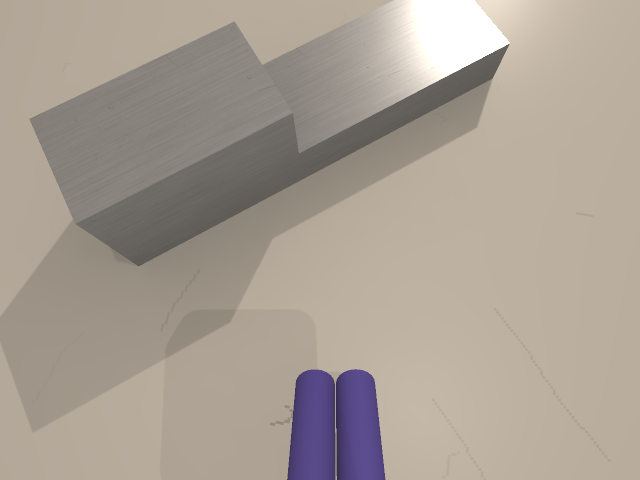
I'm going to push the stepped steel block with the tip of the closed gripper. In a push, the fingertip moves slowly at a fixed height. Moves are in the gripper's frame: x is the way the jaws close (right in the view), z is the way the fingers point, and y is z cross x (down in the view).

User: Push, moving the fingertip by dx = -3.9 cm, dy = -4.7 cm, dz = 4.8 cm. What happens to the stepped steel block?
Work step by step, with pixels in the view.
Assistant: The push goes from [335, 380] to [183, 111].
In the view, it goes mostly up.
The center of mass is at [259, 122]. Projected to the push's height, it's at [254, 101].
The push's line passes left of the center of mass.
Pushing up, left of the center of mass, turns it clockwise.
Answer: It slides, and turns clockwise by about 20° (seen from above).

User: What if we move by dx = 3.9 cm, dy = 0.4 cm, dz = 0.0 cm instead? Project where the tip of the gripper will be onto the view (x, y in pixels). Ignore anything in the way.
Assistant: [515, 393]

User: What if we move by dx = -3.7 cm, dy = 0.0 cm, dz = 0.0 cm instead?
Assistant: [165, 380]
